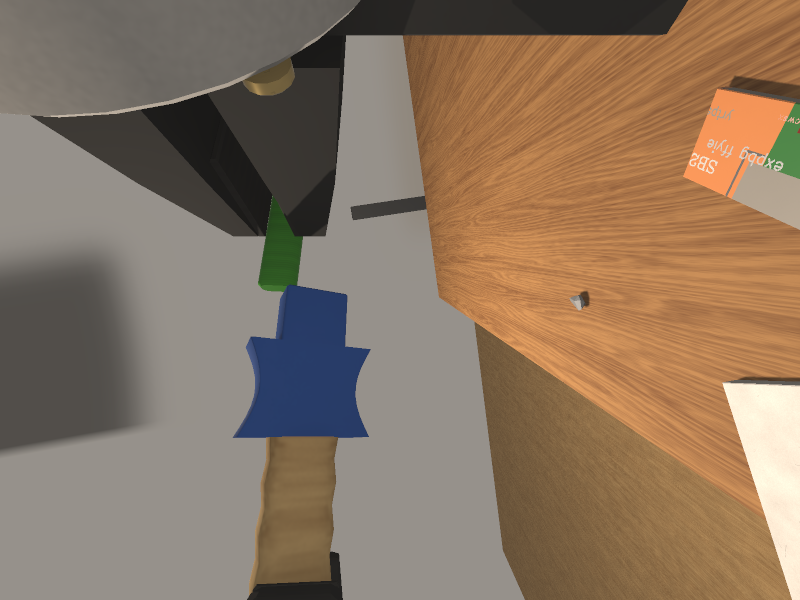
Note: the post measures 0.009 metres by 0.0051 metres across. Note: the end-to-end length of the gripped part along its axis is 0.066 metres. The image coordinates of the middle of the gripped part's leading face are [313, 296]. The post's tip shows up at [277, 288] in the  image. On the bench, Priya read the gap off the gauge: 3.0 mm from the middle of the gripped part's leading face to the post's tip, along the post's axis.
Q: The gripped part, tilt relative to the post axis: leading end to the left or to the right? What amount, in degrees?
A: Left, 1.0 deg
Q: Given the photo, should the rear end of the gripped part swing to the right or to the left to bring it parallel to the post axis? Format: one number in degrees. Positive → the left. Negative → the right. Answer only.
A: 1.0
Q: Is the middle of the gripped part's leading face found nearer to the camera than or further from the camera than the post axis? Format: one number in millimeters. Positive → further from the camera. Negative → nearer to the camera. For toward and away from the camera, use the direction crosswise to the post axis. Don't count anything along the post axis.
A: -5.2
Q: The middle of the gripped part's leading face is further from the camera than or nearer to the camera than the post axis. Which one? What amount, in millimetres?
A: Nearer, 5.2 mm
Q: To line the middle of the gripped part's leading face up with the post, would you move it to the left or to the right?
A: Left
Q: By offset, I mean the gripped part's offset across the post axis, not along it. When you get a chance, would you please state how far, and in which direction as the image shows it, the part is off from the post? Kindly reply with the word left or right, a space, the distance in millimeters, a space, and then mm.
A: right 8.3 mm
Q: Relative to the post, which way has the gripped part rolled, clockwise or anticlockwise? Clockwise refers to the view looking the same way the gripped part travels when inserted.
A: Clockwise
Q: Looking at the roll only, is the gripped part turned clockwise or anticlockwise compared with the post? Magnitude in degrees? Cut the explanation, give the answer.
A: Clockwise, 20.6 deg
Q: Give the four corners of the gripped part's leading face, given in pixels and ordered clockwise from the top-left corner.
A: [287, 283], [348, 294], [335, 307], [279, 298]
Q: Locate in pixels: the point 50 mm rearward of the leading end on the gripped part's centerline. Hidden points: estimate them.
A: [292, 554]
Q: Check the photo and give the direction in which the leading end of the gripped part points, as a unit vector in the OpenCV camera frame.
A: [-0.01, -0.93, 0.36]
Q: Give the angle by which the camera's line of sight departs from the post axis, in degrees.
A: 67.1 deg
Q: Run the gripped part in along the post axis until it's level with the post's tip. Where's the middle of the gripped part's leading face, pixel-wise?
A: [314, 284]
